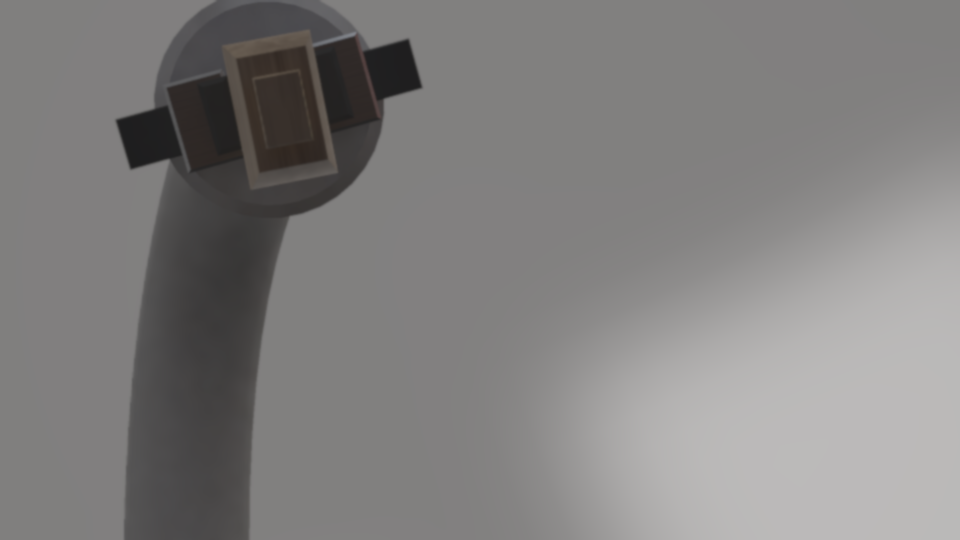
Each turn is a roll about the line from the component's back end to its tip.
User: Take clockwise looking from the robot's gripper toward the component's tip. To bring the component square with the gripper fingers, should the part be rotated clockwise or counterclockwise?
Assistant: clockwise
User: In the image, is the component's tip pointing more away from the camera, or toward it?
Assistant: toward
